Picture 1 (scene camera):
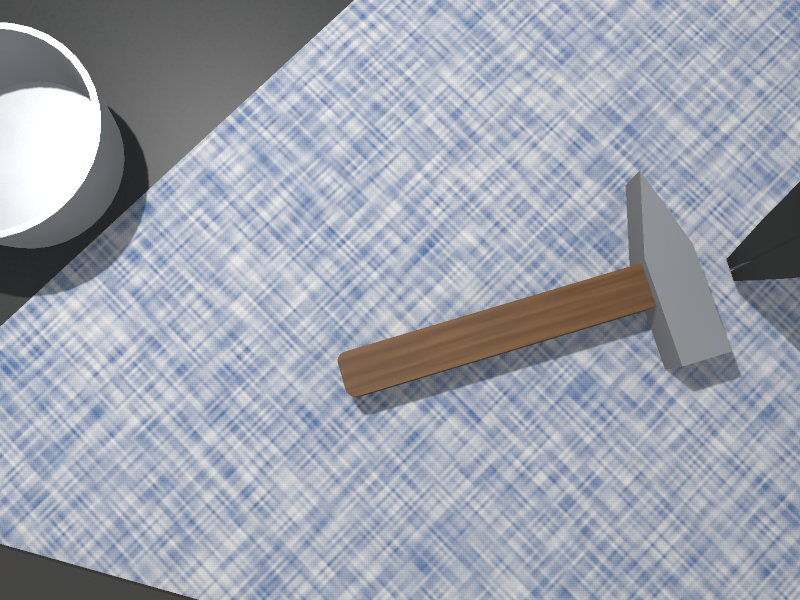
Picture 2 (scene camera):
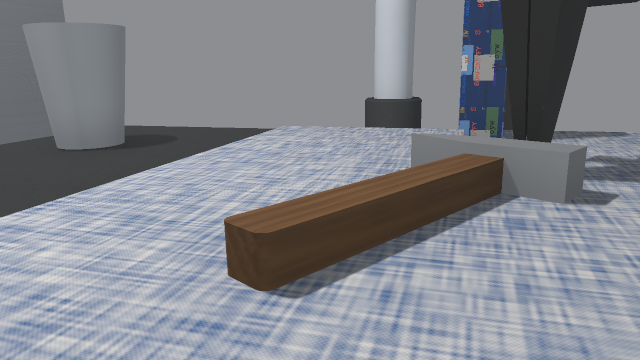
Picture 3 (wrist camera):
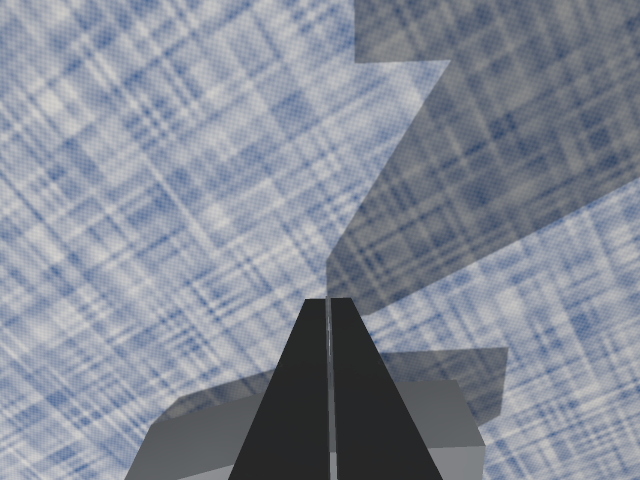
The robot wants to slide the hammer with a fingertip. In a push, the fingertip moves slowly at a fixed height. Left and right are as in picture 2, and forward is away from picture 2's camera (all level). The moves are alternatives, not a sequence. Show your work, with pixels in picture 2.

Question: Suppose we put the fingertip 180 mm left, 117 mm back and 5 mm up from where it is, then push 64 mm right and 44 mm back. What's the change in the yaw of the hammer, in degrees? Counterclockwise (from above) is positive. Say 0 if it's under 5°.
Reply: Center of mass: (491, 167)
Path: (204, 212) to (381, 252)
Looking along the push, its line passes 149 mm right of the center of mass.
Pushing on the right turns it counterclockwise.
Answer: 22

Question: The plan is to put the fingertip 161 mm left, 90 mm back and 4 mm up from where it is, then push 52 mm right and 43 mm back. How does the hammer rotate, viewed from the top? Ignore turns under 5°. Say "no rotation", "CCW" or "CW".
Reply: Center of mass: (491, 167)
Path: (260, 196) to (390, 225)
Looking along the push, its line passes 121 mm right of the center of mass.
Pushing on the right turns it counterclockwise.
Answer: CCW

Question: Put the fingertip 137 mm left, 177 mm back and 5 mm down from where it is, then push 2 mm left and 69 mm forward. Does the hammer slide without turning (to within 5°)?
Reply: Center of mass: (491, 167)
Path: (309, 308) to (309, 226)
Looking along the push, its line passes 103 mm left of the center of mass.
Pushing on the left turns it clockwise.
Answer: No.
